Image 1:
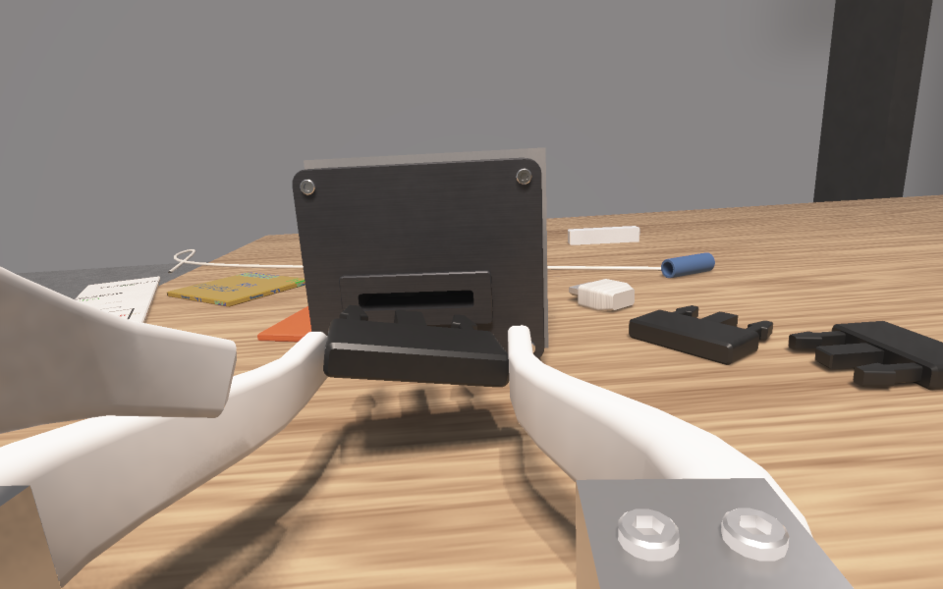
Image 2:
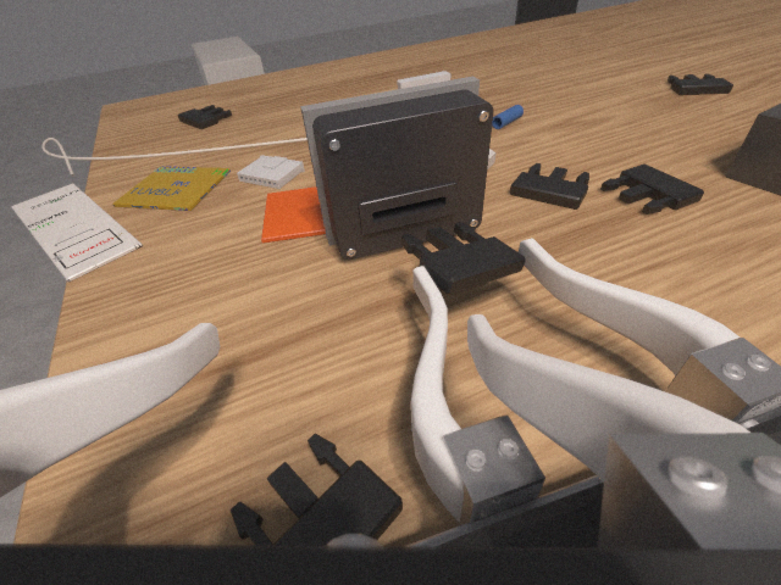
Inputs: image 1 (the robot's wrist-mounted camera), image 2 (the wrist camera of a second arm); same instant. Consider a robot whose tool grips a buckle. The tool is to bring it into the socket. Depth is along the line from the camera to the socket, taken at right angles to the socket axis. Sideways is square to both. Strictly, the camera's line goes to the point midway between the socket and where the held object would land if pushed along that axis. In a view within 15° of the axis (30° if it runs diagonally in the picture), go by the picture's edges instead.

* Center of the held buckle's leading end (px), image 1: [407, 318]
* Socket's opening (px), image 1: [415, 300]
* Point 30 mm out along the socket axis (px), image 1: [398, 329]
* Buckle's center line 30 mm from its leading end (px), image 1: [418, 356]
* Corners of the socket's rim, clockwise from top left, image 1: [357, 293], [473, 289], [474, 307], [359, 311]
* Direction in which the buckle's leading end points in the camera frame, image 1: [-0.20, -0.25, 0.95]
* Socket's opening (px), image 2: [409, 209]
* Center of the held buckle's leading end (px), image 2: [432, 232]
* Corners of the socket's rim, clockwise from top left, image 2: [372, 212], [446, 196], [445, 206], [373, 223]
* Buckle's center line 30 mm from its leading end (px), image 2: [477, 267]
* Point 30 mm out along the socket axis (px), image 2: [433, 242]
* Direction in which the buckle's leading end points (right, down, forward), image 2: [-0.52, -0.55, 0.65]
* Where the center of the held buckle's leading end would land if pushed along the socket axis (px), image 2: [413, 206]
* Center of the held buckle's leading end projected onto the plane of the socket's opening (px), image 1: [420, 295]

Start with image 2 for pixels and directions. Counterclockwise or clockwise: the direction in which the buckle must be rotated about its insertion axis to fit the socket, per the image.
counterclockwise

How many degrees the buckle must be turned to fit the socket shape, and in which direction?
12° counterclockwise

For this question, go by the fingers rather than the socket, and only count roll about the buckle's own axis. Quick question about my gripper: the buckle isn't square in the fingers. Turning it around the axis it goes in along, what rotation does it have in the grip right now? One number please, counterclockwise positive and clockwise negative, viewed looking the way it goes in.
-12°

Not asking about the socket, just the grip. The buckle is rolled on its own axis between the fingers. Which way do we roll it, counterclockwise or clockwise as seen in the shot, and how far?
Counterclockwise, 12°

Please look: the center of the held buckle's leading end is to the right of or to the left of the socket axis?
Right

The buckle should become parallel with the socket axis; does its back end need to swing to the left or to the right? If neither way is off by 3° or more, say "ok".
Left

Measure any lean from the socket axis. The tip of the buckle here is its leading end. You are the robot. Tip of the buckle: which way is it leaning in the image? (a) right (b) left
b

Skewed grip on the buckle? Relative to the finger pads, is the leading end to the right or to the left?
Left

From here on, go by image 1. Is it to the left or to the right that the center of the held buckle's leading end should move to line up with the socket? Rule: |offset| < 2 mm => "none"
none
